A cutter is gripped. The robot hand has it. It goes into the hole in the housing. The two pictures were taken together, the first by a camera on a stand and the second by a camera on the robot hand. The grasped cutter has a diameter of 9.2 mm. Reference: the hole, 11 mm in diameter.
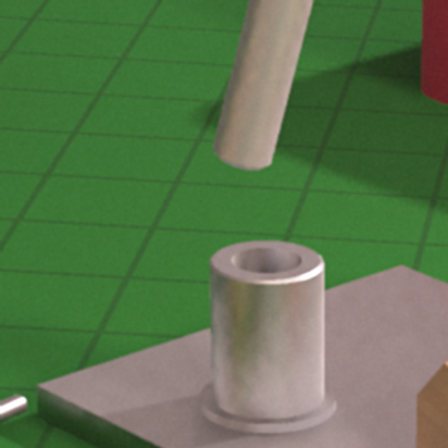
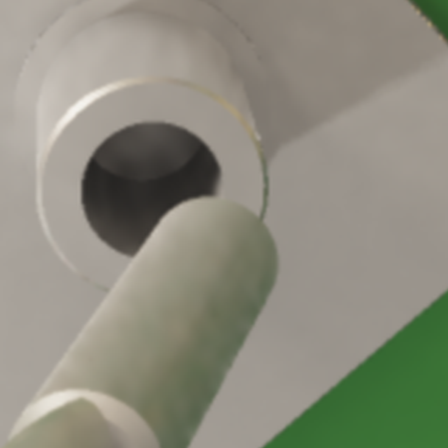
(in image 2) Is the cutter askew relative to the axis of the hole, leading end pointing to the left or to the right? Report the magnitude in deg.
14 degrees right
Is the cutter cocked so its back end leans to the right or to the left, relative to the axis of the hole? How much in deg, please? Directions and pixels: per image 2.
14 degrees left
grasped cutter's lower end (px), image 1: (240, 160)
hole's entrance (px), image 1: (266, 260)
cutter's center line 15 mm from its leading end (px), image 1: (263, 70)
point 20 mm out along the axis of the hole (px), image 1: (265, 139)
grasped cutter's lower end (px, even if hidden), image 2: (216, 256)
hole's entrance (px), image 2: (152, 191)
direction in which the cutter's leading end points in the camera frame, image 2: [0.25, -0.35, 0.90]
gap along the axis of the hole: 16.6 mm
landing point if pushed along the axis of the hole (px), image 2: (203, 190)
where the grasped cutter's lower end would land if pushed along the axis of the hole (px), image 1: (241, 260)
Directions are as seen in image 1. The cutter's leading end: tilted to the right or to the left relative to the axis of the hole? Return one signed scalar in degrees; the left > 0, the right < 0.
14
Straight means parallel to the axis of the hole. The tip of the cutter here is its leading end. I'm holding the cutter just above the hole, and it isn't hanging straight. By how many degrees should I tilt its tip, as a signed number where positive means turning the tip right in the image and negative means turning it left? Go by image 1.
14°
